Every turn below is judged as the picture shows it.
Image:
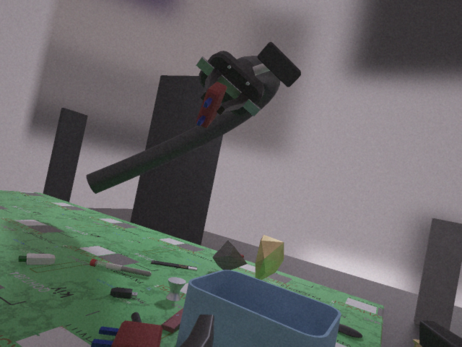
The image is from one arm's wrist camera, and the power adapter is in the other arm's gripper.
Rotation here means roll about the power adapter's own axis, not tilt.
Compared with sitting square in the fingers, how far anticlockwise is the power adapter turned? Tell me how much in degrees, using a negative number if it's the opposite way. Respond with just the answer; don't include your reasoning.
17
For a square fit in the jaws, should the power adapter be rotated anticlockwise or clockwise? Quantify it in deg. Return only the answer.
17 degrees clockwise
